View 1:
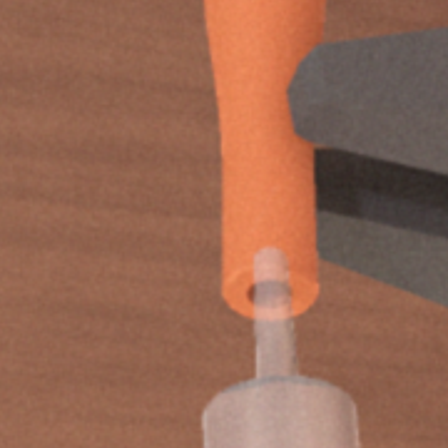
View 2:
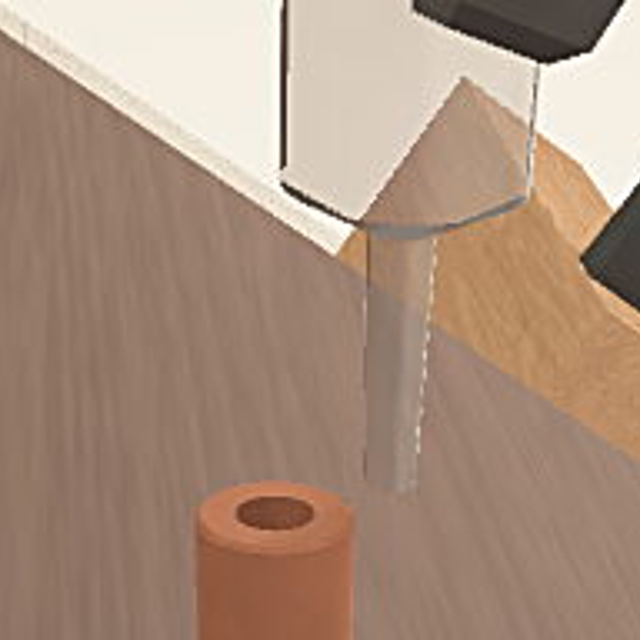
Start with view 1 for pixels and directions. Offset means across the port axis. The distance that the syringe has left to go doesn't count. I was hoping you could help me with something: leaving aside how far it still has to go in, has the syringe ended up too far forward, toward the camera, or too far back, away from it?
forward
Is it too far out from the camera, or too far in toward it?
Too far in toward the camera, 8.3 mm.
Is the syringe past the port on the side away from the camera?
No
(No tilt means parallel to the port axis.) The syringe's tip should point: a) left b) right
b
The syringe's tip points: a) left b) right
a
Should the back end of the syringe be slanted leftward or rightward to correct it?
It should be slanted leftward.
